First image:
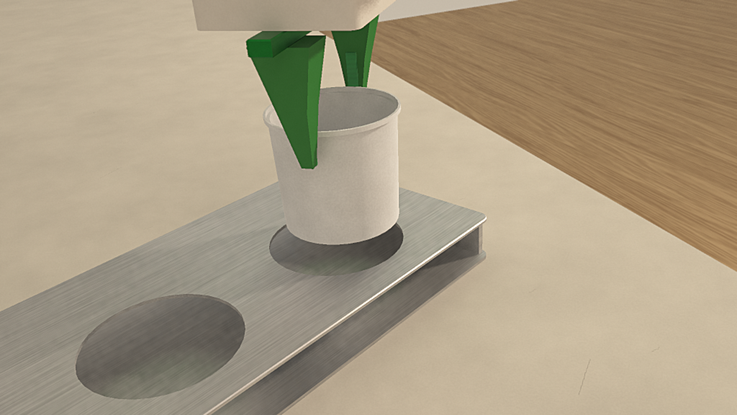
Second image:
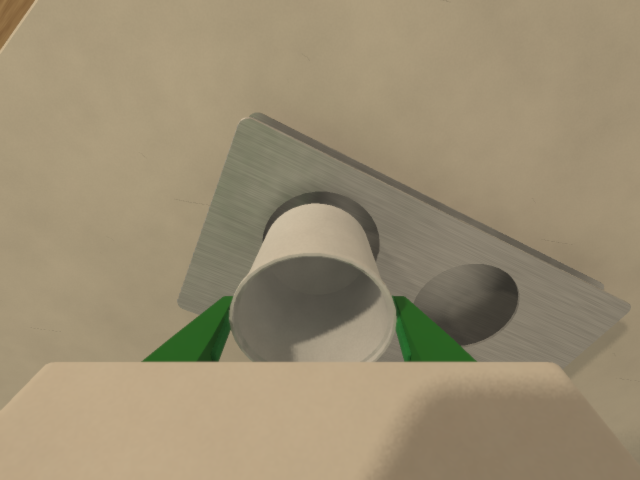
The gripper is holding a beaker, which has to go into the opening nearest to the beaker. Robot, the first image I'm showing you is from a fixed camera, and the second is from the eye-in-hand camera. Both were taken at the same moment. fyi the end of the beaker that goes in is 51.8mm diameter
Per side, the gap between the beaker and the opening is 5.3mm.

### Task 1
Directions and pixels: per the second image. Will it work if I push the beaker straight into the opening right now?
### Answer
Yes. It's lined up and straight, so guide it straight in.
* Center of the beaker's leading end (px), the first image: [342, 216]
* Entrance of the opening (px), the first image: [336, 239]
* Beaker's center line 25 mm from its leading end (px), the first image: [337, 166]
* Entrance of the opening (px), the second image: [321, 247]
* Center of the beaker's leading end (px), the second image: [316, 252]
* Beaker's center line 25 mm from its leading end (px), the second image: [315, 281]
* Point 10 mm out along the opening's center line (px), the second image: [320, 257]
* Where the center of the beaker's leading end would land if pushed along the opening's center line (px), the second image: [317, 242]
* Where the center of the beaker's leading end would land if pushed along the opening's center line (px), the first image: [344, 237]
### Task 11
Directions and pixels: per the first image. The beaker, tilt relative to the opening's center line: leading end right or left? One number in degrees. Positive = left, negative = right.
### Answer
0
